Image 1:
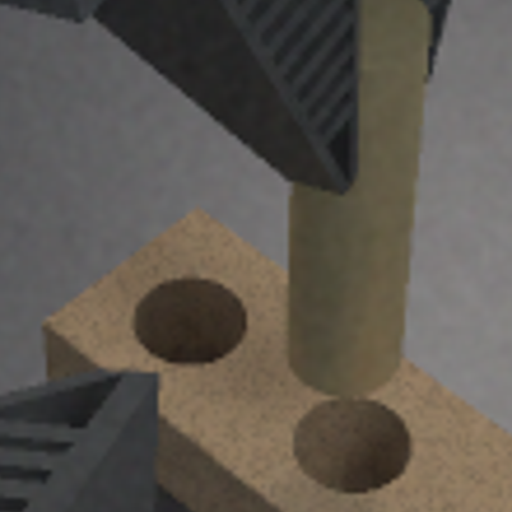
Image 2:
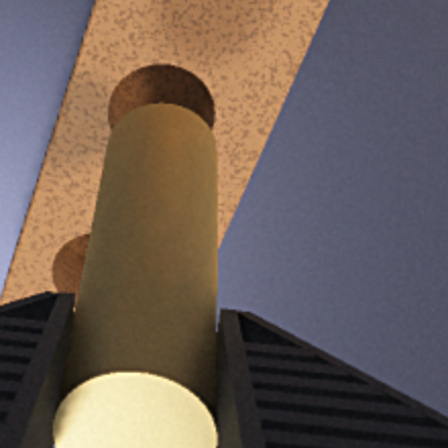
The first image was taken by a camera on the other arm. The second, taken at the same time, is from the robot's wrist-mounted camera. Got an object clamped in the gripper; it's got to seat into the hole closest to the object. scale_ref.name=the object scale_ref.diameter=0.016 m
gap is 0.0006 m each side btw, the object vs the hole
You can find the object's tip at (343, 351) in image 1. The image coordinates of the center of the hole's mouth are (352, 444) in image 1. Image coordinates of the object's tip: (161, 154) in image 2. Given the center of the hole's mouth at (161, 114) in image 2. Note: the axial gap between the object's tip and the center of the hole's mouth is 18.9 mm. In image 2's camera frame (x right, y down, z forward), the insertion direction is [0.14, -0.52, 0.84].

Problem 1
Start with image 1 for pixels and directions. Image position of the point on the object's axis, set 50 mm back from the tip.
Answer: (358, 89)
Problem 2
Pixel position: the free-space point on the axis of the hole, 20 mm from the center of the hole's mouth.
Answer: (357, 356)
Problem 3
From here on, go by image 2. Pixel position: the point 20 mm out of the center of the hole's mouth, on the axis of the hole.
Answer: (155, 172)
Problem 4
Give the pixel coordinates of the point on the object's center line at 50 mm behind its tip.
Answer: (140, 367)
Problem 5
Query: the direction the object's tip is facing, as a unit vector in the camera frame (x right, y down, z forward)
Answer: [0.14, -0.52, 0.84]
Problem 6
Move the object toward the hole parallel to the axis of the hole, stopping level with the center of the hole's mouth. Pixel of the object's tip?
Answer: (166, 100)
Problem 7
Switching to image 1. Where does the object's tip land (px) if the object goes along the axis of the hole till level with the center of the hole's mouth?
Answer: (339, 433)
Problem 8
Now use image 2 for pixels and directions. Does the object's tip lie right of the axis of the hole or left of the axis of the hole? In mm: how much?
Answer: Right, 0.7 mm
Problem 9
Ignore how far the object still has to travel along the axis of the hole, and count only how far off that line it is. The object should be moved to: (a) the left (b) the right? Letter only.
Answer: a
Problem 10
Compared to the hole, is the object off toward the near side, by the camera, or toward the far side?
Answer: Toward the near side, 2.5 mm.
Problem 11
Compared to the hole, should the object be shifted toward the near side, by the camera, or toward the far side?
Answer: Toward the far side, 2.5 mm.
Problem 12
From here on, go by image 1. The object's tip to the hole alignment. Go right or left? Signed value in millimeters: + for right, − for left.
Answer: 2.0
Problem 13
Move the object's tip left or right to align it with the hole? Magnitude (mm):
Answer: Right, 2.0 mm
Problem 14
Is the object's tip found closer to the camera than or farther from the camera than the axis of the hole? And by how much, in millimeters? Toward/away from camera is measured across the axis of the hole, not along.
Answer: Farther, 1.7 mm
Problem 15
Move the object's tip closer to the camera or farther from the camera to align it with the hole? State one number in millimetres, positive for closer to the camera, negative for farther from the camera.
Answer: 1.7
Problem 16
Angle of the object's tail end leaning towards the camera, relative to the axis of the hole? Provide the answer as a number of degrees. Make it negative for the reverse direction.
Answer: 0
